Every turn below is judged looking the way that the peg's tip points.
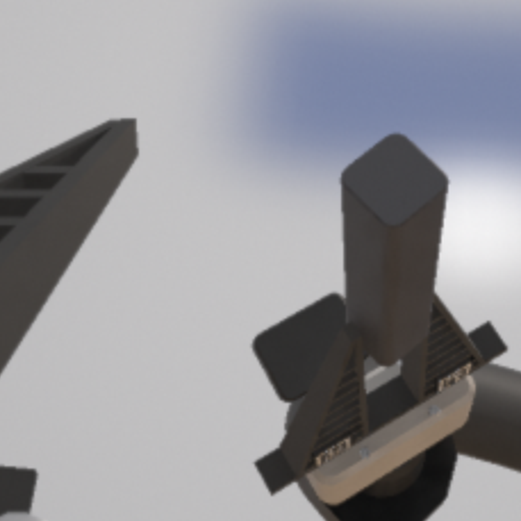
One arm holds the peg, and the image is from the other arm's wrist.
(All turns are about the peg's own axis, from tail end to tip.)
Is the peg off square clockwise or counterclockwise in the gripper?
Clockwise
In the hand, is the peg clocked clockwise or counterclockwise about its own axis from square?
Clockwise
